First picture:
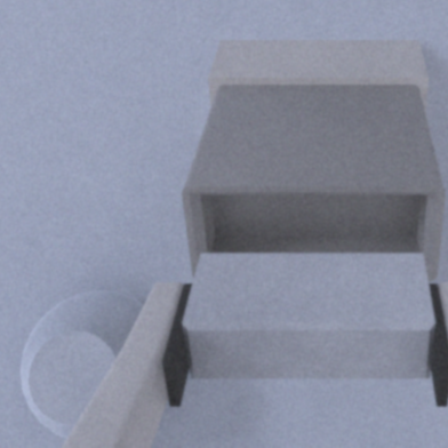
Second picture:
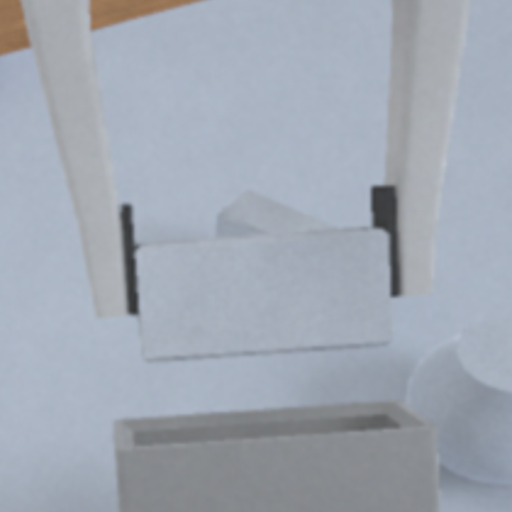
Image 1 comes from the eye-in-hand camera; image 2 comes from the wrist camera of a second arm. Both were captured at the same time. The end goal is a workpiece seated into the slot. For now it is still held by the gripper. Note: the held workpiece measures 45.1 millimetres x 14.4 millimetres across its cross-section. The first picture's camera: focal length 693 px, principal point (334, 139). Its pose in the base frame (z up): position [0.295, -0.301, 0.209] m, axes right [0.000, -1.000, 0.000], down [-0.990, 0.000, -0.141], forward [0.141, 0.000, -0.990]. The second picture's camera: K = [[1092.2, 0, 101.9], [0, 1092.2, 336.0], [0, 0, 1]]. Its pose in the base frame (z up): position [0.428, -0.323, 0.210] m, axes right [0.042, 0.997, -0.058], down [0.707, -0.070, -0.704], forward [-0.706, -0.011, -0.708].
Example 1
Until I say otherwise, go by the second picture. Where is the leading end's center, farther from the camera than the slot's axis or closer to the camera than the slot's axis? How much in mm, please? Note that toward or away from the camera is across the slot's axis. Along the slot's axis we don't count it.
0.0 mm
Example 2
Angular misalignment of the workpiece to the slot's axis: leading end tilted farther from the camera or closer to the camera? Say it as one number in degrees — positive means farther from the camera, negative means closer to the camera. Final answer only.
0
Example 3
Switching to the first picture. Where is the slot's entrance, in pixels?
(314, 236)
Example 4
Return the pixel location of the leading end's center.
(312, 277)
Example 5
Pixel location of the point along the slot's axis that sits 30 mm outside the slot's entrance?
(310, 333)
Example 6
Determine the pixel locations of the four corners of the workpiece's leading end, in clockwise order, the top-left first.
(206, 254), (417, 254), (414, 299), (212, 299)
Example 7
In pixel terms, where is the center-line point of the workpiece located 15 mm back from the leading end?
(310, 330)
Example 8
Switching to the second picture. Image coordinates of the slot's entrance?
(265, 423)
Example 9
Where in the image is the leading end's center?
(261, 349)
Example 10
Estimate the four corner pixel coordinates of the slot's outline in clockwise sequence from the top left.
(131, 421), (385, 404), (413, 424), (134, 444)
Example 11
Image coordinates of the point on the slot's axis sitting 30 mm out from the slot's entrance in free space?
(257, 265)
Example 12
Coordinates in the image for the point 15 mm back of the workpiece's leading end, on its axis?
(257, 269)
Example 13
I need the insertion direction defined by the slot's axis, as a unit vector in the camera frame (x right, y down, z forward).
[0.07, 0.99, 0.13]
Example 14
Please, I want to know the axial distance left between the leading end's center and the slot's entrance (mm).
14.1
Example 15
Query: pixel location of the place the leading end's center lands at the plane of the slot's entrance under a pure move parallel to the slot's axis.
(265, 423)
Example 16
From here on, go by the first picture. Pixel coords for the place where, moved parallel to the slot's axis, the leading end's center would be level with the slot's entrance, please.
(314, 236)
